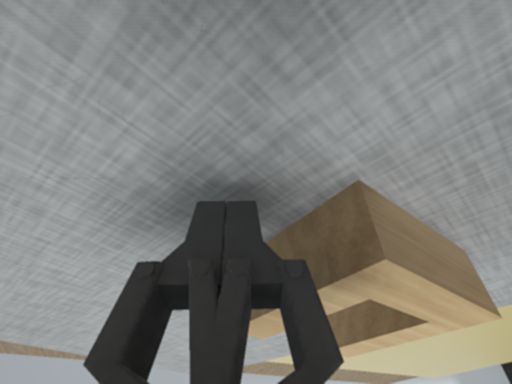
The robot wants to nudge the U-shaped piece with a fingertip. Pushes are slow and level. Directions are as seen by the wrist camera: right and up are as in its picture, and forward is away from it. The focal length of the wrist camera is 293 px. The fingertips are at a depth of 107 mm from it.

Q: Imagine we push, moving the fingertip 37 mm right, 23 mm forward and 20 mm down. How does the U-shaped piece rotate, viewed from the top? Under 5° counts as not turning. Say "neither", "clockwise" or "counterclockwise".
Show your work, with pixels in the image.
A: The push goes from (228, 217) to (317, 258).
In the image, it goes mostly right.
The center of mass is at (362, 284). Projected to the push's height, it's at (360, 276).
The push's line passes through the center of mass.
Pushing right, through the center of mass, slides it with almost no turn.
Answer: neither
